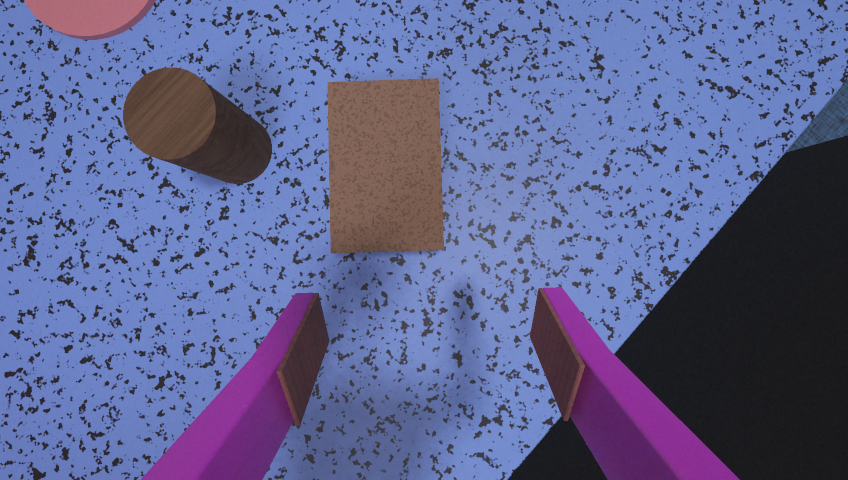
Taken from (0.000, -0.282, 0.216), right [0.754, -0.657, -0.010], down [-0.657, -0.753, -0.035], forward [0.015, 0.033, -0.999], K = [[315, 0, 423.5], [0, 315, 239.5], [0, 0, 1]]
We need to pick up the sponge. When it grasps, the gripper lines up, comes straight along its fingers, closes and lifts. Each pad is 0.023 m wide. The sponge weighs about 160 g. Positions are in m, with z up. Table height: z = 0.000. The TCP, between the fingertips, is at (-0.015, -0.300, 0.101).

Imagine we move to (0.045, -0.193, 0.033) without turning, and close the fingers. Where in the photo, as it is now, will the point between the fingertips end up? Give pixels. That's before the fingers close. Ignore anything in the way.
(384, 87)

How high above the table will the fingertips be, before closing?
0.033 m

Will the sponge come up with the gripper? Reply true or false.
true

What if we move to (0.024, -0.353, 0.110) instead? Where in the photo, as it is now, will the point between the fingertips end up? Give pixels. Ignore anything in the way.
(622, 364)

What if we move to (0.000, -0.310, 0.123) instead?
(491, 321)

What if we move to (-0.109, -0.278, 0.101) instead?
(192, 441)

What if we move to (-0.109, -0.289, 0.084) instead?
(239, 435)

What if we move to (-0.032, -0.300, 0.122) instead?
(385, 369)

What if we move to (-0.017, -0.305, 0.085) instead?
(432, 319)

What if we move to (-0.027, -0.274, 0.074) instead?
(369, 275)

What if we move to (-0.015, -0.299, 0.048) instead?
(426, 293)
